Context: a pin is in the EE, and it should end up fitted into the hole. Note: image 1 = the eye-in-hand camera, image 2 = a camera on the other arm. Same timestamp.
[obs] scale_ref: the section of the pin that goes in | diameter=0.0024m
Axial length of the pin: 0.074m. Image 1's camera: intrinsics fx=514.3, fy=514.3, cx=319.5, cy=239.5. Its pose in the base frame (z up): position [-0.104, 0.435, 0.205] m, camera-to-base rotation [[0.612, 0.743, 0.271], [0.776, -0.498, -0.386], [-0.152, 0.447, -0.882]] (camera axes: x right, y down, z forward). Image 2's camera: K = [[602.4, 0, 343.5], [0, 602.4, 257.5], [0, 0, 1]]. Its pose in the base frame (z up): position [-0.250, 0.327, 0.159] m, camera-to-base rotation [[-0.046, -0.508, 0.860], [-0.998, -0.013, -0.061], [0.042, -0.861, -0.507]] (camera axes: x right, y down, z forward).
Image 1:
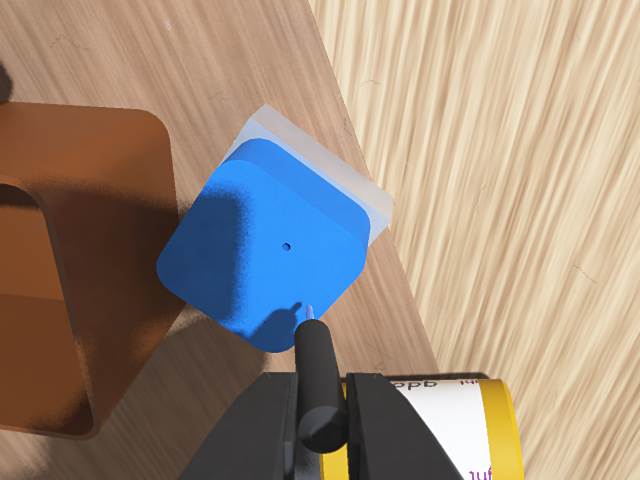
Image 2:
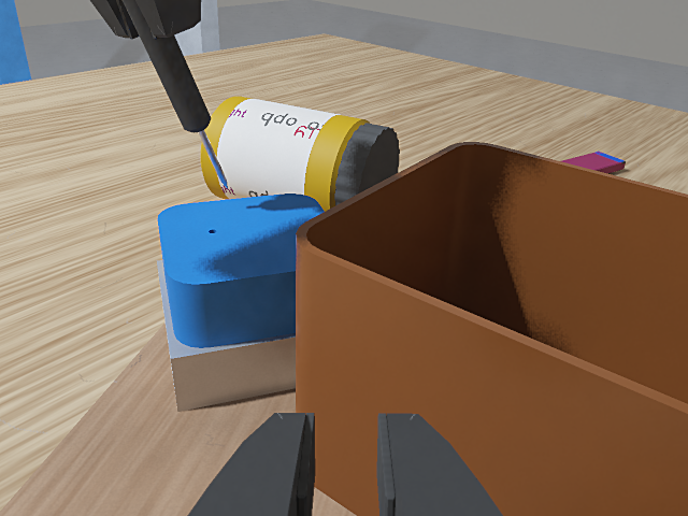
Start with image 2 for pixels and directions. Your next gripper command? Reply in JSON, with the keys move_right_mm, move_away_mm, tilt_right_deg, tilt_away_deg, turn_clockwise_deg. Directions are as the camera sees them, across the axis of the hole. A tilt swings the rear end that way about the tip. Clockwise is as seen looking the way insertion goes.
{"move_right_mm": -6.2, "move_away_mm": -17.2, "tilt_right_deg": 19, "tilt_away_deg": 1, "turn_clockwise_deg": 0}
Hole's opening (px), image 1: (286, 247)
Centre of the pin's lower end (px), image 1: (308, 304)
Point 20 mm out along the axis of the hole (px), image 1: (272, 278)
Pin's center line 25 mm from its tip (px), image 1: (312, 334)
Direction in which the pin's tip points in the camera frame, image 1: [-0.07, -0.21, 0.98]
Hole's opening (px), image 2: (212, 231)
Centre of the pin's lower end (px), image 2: (227, 188)
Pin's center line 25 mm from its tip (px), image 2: (199, 127)
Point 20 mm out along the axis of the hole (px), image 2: (208, 178)
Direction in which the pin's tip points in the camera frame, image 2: [0.28, 0.78, 0.56]
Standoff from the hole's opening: 8 mm
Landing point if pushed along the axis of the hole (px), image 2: (228, 208)
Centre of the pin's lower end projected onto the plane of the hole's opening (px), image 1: (312, 291)

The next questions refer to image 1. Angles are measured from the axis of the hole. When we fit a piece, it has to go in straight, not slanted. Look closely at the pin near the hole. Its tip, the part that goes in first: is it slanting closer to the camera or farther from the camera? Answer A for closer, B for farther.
B

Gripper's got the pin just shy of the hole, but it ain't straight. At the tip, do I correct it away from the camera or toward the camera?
Toward

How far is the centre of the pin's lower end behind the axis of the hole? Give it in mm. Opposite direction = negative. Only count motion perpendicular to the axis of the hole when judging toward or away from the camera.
+13

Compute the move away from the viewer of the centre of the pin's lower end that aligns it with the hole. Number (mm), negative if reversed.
-13
